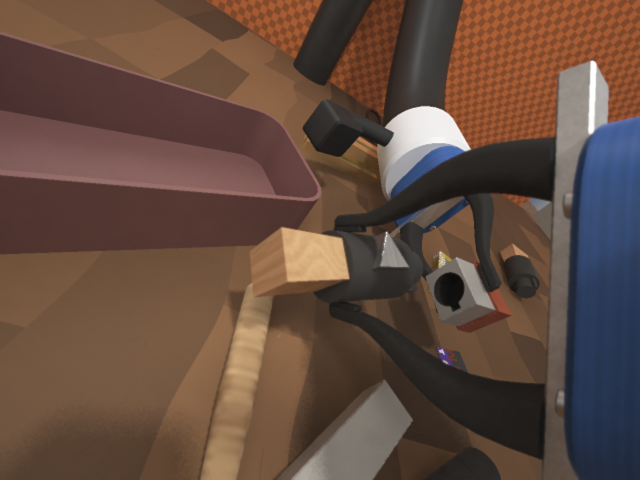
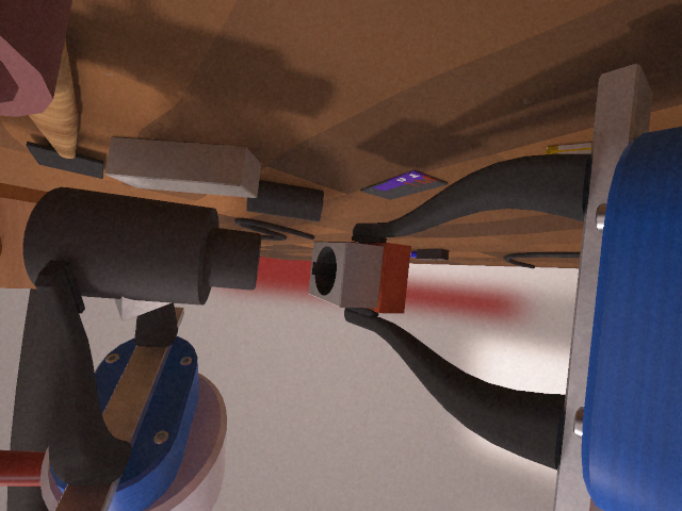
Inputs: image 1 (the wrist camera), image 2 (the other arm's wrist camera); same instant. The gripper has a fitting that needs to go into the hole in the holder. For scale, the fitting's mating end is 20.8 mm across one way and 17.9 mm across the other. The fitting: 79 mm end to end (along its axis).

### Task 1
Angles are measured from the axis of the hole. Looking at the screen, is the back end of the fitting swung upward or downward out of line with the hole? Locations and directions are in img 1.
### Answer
downward
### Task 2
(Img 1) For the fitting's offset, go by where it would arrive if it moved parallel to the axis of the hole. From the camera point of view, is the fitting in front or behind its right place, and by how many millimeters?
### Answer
Behind, 5.6 mm
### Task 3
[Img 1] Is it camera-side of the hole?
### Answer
No.
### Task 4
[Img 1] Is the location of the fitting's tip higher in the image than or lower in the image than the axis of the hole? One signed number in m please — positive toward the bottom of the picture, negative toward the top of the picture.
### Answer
-0.0034
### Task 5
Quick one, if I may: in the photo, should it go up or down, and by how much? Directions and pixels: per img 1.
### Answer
Down, 3.4 mm
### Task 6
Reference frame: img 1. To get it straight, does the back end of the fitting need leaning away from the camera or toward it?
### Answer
Away from the camera
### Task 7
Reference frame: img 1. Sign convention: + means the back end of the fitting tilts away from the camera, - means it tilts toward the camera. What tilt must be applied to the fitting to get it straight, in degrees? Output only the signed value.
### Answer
+10
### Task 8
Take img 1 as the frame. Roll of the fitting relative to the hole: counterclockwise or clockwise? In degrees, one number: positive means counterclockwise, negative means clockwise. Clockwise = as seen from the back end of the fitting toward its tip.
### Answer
-14
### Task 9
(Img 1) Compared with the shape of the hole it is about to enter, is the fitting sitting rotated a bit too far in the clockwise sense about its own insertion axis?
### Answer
Yes
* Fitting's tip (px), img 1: [408, 268]
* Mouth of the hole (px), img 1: [448, 289]
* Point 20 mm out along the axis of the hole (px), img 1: [422, 280]
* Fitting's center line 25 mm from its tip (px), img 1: [374, 267]
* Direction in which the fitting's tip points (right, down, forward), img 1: [0.80, 0.07, 0.60]
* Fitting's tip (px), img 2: [258, 261]
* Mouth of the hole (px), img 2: [325, 270]
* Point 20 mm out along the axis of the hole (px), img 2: [272, 266]
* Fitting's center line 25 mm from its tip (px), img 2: [171, 252]
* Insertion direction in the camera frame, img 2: [0.88, 0.09, 0.47]
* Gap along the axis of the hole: 0.0263 m
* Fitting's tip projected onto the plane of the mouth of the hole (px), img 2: [333, 268]
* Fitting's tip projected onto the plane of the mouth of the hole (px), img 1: [442, 280]
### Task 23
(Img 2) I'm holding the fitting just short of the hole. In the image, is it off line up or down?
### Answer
up
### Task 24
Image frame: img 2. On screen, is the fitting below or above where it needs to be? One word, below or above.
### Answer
above
